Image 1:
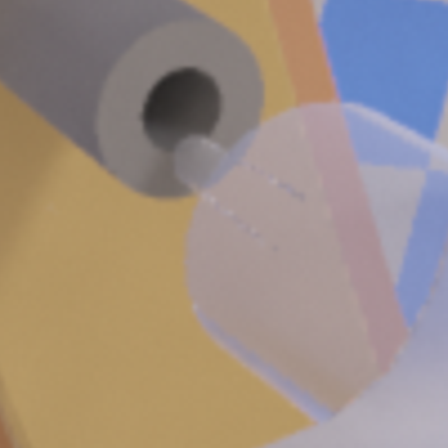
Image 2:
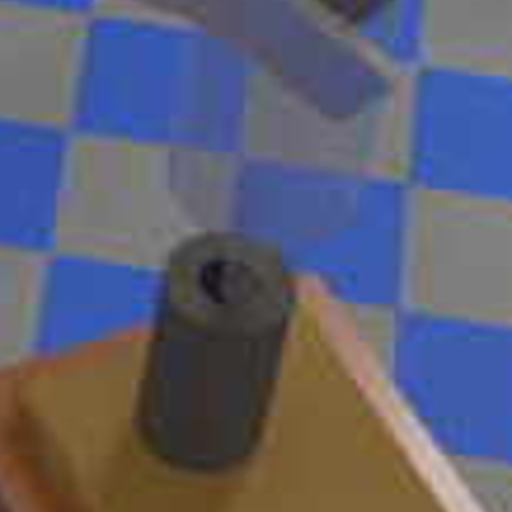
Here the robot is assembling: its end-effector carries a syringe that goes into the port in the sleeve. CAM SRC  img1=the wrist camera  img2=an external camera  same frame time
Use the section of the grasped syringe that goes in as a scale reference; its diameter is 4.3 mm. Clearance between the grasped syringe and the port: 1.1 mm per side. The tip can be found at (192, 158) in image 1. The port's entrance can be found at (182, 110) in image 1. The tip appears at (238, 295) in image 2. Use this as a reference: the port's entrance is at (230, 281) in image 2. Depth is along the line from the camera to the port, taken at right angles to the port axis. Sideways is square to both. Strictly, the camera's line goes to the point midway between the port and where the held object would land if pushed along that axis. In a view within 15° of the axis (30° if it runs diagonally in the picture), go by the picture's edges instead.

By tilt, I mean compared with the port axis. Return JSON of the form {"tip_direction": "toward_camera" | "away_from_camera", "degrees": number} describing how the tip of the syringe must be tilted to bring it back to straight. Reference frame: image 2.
{"tip_direction": "away_from_camera", "degrees": 2}
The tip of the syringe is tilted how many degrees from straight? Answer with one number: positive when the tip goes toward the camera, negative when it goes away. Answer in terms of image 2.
+2°
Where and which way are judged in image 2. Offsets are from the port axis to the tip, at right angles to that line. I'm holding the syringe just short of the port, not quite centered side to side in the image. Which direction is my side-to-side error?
Rightward.
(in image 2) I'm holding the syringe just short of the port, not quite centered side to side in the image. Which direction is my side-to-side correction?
Leftward.
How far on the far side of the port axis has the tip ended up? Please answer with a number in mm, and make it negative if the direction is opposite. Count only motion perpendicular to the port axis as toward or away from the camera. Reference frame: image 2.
-3
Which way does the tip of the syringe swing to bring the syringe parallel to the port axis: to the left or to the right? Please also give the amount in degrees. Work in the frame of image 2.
Left, 1°
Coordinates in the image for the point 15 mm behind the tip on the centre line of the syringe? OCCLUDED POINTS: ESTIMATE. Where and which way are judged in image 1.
(299, 230)
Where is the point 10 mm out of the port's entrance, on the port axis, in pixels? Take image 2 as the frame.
(244, 214)
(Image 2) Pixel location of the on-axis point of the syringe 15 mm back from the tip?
(260, 190)
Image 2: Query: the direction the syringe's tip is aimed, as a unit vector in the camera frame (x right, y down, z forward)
[-0.02, 0.67, 0.75]
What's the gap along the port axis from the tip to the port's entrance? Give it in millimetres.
2 mm
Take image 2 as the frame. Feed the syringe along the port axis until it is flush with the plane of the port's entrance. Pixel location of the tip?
(236, 305)
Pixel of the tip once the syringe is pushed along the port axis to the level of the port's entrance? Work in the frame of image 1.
(183, 151)
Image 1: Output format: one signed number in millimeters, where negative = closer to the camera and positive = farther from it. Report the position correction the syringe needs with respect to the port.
-2
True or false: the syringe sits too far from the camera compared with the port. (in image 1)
True
